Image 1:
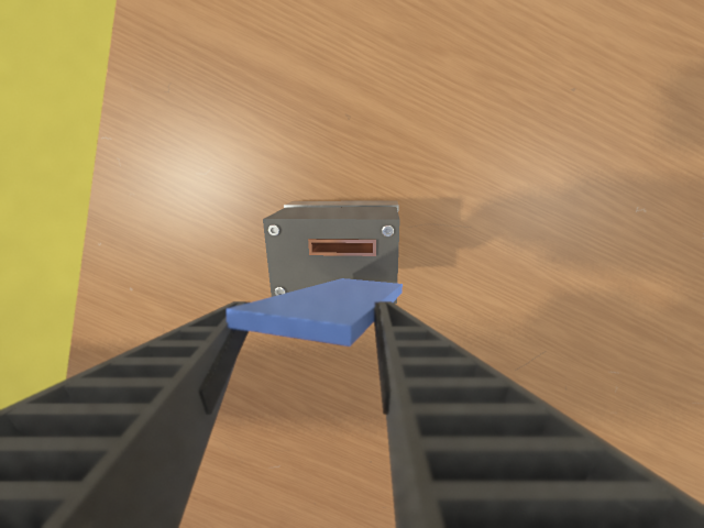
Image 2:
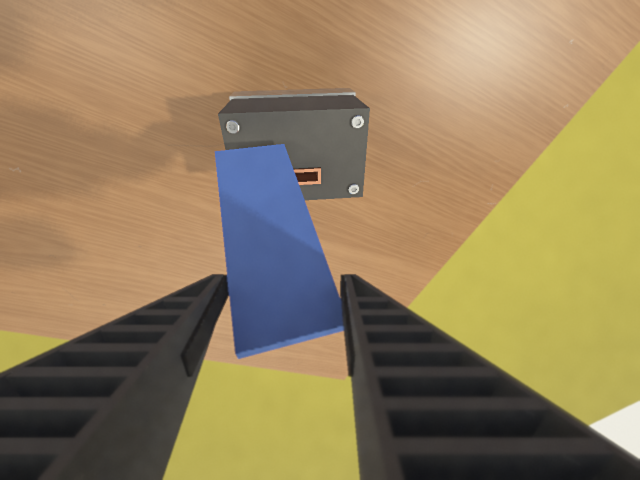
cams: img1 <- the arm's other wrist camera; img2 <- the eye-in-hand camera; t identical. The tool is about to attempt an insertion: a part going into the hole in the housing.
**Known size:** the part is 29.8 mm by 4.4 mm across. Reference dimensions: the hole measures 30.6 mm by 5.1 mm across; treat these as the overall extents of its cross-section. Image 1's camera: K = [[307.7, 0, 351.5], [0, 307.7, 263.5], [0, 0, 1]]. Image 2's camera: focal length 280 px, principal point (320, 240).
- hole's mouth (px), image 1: (342, 247)
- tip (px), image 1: (371, 285)
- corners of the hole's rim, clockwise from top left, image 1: (311, 242), (373, 243), (372, 253), (312, 252)
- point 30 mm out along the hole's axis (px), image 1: (332, 268)
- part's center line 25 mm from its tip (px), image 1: (357, 291)
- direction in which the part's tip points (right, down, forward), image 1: [0.28, -0.04, 0.96]
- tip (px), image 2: (250, 151)
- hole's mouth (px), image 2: (287, 177)
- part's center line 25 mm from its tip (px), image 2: (259, 188)
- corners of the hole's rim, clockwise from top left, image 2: (256, 174), (317, 171), (318, 181), (257, 184)
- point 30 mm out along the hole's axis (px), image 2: (288, 206)
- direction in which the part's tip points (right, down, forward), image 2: [-0.28, -0.76, 0.59]
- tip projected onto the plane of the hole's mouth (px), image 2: (252, 146)
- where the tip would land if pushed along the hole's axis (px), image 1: (371, 279)
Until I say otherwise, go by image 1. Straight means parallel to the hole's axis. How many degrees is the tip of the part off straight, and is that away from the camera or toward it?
14°, away from the camera
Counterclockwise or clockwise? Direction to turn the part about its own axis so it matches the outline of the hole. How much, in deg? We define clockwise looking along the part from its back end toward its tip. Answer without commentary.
1° counterclockwise
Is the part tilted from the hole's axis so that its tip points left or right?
right
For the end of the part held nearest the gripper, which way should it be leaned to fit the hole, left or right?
right
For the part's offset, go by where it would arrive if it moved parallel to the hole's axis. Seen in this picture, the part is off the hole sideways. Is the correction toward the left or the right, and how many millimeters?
Toward the left, 18.4 mm
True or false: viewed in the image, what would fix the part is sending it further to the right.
False
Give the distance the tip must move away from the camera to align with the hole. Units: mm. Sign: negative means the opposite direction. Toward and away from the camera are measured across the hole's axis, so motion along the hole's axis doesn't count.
-12.5
